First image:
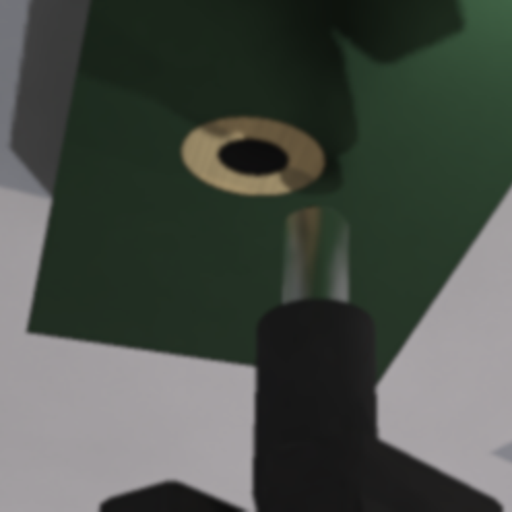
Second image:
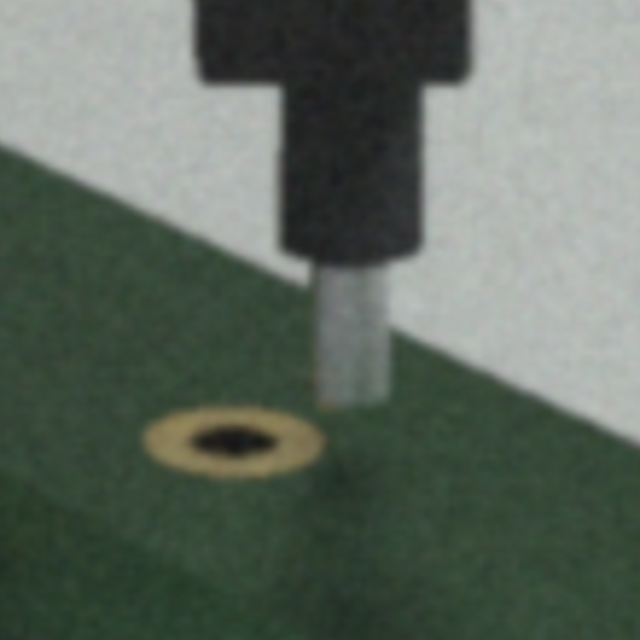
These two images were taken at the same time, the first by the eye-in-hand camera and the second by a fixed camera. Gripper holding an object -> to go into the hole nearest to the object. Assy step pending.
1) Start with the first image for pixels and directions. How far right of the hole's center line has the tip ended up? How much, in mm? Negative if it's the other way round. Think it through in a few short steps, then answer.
Tip at (315, 217), hole at (253, 157)
Gap along the axis ≈ 2.5 mm
Pushed straight in, it lands at (317, 193)
Its miss has a component of 67.7 px right
Scale that way ≈ 11.5 px/mm
Offset = 67.7 / 11.5 = 5.9 mm
So: 5.9
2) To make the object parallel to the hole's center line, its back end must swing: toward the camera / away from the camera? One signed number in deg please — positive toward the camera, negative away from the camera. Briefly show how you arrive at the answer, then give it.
If it were straight, the object would be seen about 60° from end-on
It's seen about 56° from end-on
Its back end leans 60 - 56 = 4° toward the camera, so its tip points away from the camera
So: -4
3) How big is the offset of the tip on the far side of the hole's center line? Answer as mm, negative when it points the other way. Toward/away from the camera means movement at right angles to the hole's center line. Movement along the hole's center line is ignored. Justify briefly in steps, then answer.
The first image: tip at (315, 217), hole at (253, 157)
The second image: tip at (348, 405), hole at (233, 442)
Let g be the gap along the axis, d the offset away from the first image's camera, and s the offset to the right in the first image
s ≈ 5.9 mm
In the first image it looks 4.7 mm out along the axis: 0.85 g + 0.53 d - 0.01 s = 4.7
In the second image it looks 2.6 mm out along the axis: 0.93 g - 0.25 d + 0.27 s = 2.6
Solving: g = 2.4 mm, d = 5.1 mm
So: 5.1
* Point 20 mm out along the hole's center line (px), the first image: (228, 376)
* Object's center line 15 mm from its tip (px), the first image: (315, 373)
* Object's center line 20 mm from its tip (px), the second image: (351, 117)
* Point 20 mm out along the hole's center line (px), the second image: (237, 163)
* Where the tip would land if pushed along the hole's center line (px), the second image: (347, 439)
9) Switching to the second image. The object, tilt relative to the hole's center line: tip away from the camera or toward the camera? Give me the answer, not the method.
Toward
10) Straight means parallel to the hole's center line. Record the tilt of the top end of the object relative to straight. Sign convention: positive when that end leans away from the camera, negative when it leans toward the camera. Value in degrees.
6°
